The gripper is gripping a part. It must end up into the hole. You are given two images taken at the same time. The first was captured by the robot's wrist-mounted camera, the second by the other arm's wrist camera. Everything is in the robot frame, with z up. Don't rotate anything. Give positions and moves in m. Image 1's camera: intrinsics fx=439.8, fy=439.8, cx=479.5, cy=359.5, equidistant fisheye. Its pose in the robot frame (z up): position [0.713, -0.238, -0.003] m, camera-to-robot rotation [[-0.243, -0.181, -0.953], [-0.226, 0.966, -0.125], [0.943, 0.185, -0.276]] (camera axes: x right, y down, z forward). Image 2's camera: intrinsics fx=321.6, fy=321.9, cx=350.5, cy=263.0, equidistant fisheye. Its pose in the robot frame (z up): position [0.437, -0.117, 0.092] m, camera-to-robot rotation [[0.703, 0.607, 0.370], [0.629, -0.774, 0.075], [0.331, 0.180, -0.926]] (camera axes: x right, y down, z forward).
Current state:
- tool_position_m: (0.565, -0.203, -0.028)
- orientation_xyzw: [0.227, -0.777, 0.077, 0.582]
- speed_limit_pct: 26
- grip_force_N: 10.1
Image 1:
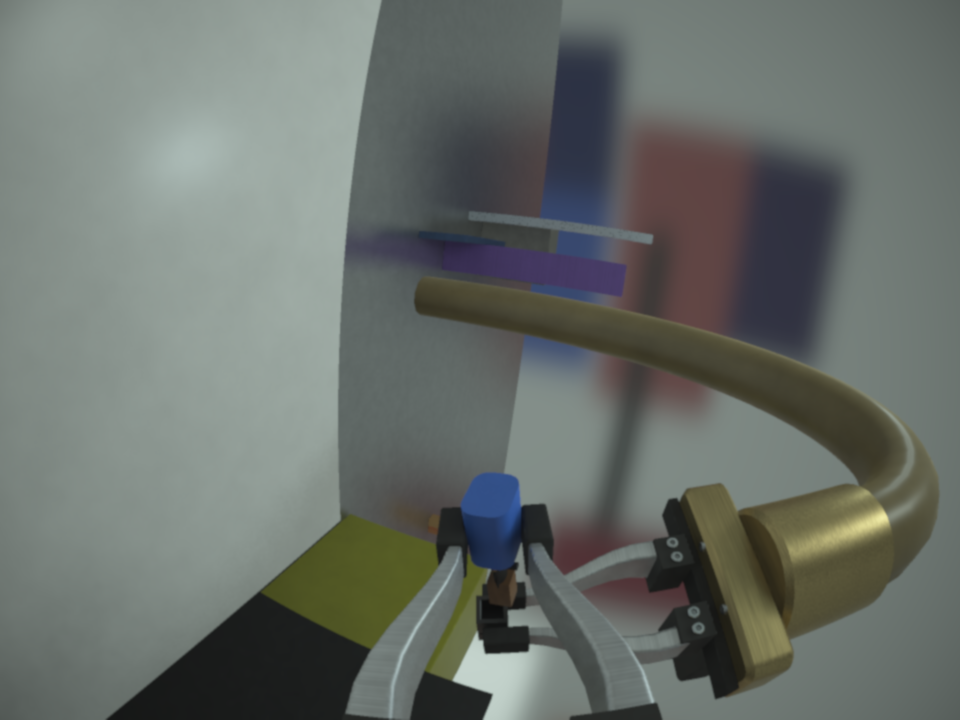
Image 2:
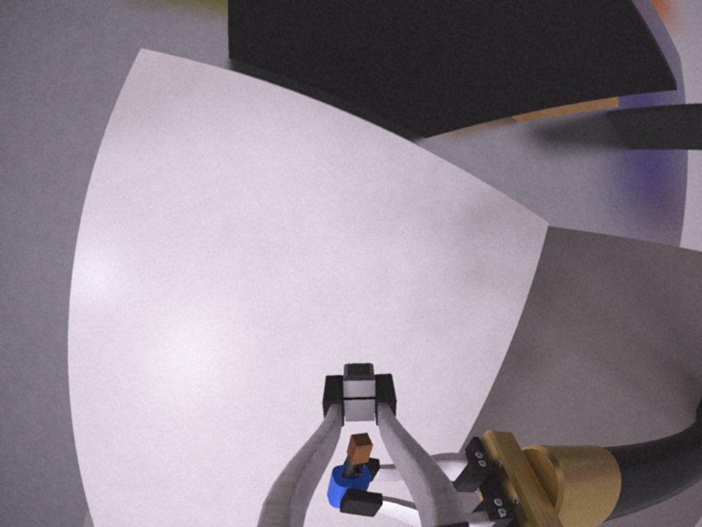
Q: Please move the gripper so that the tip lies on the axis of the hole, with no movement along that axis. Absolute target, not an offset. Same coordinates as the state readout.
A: (0.565, -0.202, -0.033)
